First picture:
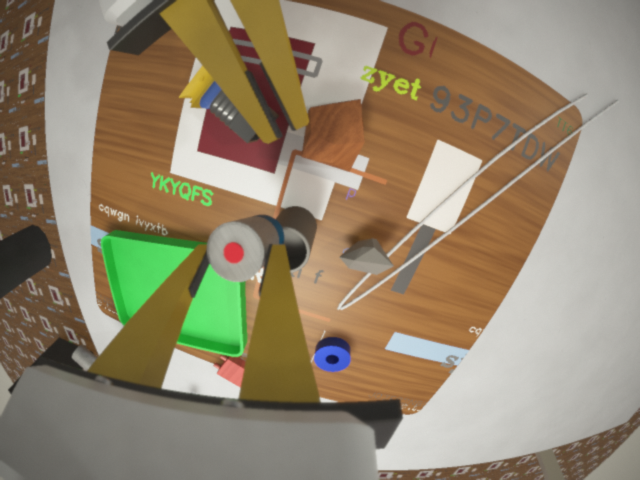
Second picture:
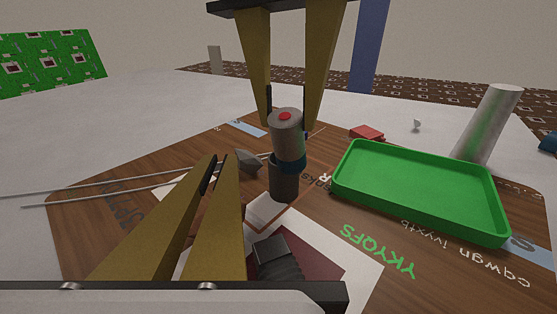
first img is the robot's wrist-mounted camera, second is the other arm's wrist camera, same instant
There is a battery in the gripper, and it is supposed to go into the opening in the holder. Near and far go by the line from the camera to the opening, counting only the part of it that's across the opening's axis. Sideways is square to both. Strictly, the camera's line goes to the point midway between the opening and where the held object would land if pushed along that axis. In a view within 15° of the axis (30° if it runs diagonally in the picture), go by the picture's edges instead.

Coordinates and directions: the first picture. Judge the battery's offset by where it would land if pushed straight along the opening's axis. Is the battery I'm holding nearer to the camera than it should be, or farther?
It's nearer than it should be.
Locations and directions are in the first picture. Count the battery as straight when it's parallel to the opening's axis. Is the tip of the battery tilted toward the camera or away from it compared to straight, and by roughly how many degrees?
Away from the camera, 13°
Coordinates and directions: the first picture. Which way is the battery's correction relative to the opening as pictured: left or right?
Right
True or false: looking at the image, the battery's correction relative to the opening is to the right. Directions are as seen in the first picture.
True
